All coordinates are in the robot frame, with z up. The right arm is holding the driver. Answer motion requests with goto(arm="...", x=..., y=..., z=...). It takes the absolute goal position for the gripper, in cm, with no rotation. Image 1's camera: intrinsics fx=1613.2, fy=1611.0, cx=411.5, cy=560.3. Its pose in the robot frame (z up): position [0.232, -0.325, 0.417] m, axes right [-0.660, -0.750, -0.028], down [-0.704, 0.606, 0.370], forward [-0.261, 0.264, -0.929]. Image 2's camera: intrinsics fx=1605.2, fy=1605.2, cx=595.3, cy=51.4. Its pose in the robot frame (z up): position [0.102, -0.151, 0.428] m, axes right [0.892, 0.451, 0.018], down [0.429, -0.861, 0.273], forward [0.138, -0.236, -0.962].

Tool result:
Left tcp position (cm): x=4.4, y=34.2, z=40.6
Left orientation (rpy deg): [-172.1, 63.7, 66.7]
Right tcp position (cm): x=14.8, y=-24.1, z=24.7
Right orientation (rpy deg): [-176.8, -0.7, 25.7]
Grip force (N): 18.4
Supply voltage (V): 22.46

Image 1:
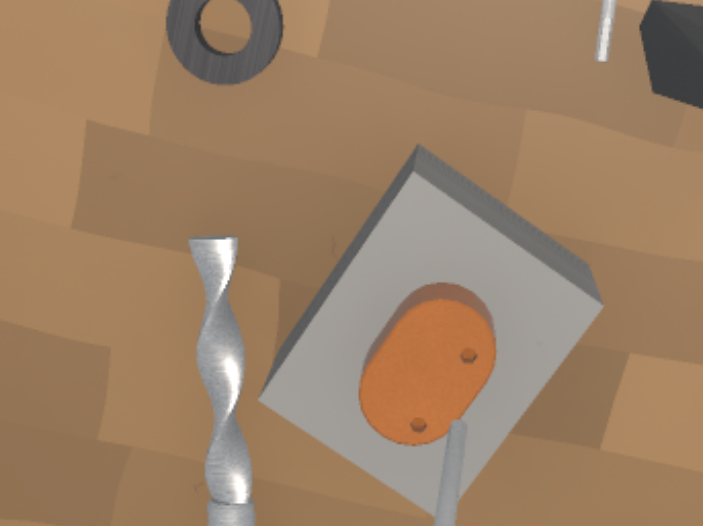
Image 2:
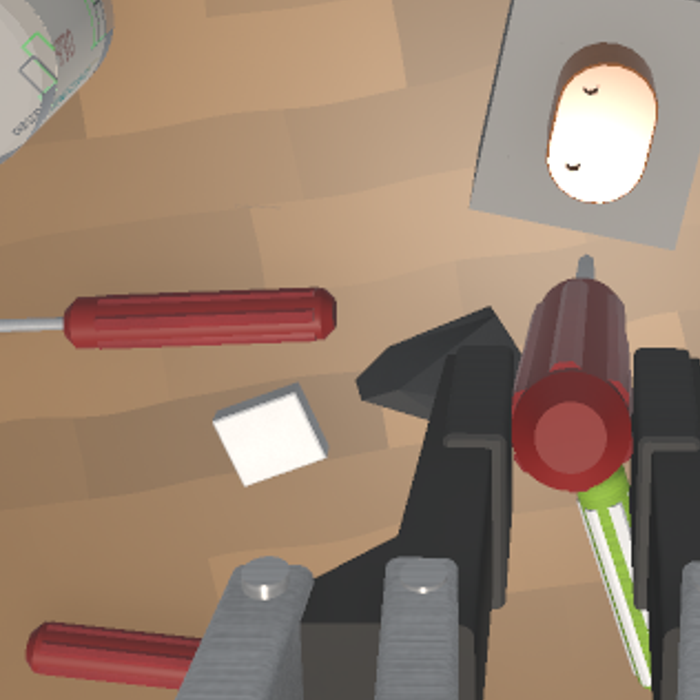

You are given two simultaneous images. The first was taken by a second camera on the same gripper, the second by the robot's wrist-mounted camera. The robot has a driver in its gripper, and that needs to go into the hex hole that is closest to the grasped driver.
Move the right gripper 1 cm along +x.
goto(arm="right", x=15.8, y=-24.1, z=24.7)
